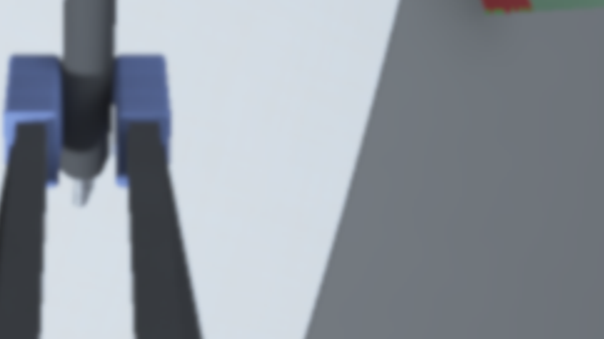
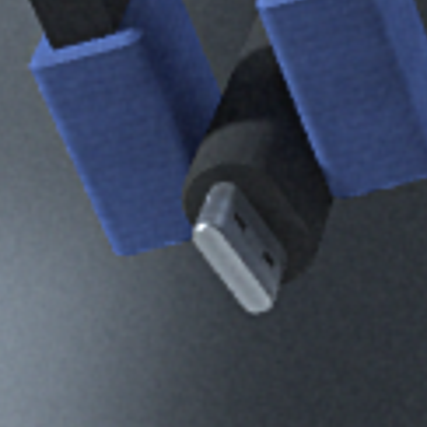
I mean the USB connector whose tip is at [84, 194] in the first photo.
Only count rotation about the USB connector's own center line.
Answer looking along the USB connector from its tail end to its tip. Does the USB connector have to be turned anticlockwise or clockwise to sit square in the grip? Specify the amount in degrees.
Anticlockwise, 14.9 deg

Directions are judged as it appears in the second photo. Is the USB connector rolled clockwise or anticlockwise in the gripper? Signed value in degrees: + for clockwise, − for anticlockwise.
-14.9

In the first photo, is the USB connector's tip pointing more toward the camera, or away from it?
Away

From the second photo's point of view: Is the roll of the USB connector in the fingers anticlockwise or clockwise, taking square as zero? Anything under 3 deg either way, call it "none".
Anticlockwise
